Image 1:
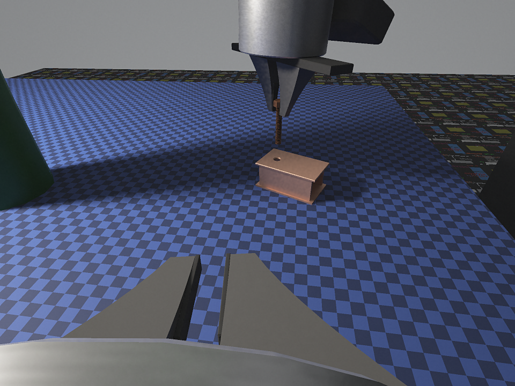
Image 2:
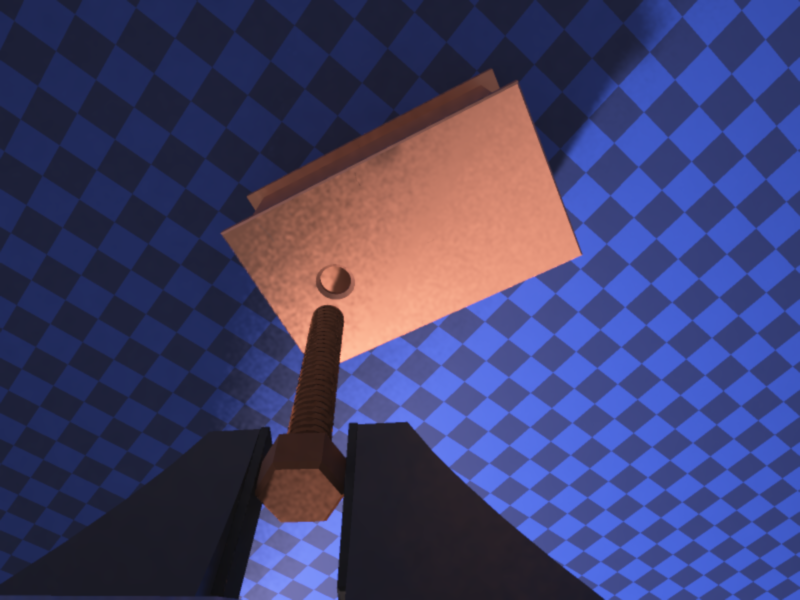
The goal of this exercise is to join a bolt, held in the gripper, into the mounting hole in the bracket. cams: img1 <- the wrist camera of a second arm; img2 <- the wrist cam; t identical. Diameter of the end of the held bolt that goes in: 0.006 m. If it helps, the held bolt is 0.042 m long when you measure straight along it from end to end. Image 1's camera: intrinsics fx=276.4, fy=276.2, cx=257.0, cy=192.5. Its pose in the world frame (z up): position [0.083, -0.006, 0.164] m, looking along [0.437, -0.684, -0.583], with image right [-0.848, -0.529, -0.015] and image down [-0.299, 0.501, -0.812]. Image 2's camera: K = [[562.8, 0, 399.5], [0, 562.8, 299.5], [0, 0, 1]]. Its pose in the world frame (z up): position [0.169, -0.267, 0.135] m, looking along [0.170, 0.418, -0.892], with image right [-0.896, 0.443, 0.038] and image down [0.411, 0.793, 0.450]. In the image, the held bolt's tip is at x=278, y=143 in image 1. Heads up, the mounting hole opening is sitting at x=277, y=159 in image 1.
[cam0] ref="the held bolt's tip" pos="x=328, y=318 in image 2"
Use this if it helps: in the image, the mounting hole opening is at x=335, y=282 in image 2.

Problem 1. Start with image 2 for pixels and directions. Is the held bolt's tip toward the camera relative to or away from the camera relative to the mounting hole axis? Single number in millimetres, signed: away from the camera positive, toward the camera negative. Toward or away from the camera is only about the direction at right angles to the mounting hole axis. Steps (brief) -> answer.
Image 2: tip at x=328, y=318, mounting hole at x=335, y=282
Image 1: tip at x=278, y=143, mounting hole at x=277, y=159
Let g be the gap along the axis, d the offset away from image 2's camera, and s the offset to the right in image 2
s ≈ -0.3 mm
In image 2 it looks 6.7 mm out along the axis: 0.43 g + 0.9 d = 6.7
In image 1 it looks 15.3 mm out along the axis: 0.88 g - 0.2 d - 0.44 s = 15.3
Solving: g = 17.1 mm, d = -0.7 mm
=> -0.7
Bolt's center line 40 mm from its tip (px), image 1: x=279, y=102
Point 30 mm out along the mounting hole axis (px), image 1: x=277, y=131
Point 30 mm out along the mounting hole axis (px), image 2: x=323, y=360
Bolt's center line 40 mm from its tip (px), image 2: x=302, y=481
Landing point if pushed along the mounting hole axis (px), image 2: x=334, y=278
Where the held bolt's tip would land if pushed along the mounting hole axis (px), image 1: x=277, y=158
